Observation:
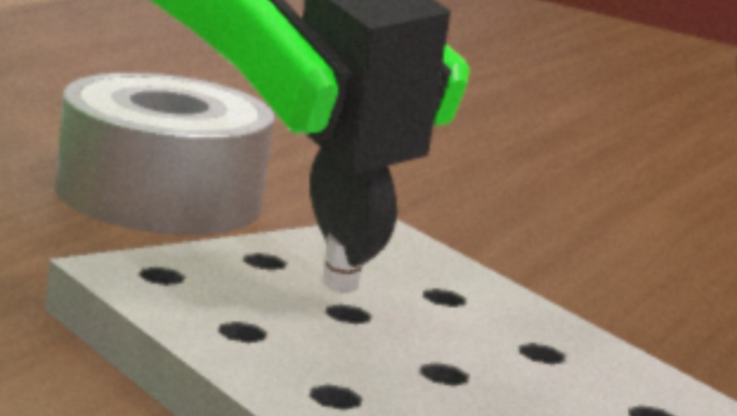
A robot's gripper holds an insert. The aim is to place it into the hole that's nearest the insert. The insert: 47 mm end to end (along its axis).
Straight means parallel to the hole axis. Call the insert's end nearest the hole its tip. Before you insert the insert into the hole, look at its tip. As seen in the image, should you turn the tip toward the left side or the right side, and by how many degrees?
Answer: The left side, 2 degrees
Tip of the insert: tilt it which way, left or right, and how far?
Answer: 2° to the left
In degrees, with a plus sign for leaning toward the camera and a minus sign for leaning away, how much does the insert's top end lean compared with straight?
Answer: +13°
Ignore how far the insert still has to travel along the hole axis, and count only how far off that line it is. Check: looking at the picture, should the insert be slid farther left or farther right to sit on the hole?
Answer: Farther right
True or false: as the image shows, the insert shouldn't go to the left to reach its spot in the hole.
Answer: True
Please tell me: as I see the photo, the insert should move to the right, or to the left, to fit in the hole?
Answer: To the right
